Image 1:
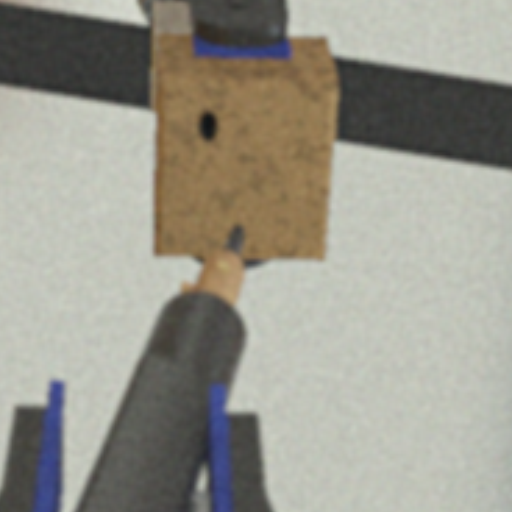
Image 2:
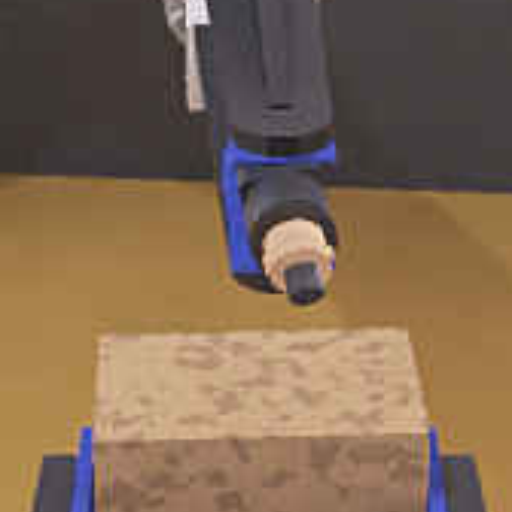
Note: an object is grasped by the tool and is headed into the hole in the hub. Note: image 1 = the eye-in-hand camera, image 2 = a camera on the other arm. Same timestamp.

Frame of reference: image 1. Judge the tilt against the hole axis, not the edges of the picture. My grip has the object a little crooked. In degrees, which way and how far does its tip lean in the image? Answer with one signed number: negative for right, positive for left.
-13°

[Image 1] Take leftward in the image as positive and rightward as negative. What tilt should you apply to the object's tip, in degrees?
13°

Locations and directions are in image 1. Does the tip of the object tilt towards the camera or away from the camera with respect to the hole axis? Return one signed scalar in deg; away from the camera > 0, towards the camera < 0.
1

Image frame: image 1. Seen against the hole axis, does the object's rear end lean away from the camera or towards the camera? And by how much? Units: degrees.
1° towards

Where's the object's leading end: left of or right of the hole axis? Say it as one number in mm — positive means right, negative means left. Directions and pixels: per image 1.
2

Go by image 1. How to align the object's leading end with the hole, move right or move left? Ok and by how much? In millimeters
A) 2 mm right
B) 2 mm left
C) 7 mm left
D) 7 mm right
B

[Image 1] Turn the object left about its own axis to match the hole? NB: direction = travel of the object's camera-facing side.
Yes

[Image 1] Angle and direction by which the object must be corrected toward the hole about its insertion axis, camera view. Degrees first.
11° counterclockwise

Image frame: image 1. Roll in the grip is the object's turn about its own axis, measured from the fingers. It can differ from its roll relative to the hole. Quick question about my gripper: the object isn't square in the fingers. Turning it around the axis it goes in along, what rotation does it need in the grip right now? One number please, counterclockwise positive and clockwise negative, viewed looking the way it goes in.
11°

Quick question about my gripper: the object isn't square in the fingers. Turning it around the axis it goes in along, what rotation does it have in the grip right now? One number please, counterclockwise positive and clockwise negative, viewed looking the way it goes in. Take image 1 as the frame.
-11°
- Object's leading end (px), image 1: [236, 237]
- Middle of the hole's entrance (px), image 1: [208, 126]
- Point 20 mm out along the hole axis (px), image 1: [214, 200]
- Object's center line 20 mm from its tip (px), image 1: [201, 331]
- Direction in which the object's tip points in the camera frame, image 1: [0.23, -0.32, 0.92]
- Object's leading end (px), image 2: [307, 296]
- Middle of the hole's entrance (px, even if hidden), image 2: [330, 485]
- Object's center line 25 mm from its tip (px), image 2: [290, 229]
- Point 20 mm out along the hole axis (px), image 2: [314, 360]
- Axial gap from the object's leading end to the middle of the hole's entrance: 28 mm
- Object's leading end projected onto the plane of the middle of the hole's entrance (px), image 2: [328, 464]
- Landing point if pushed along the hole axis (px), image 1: [225, 128]
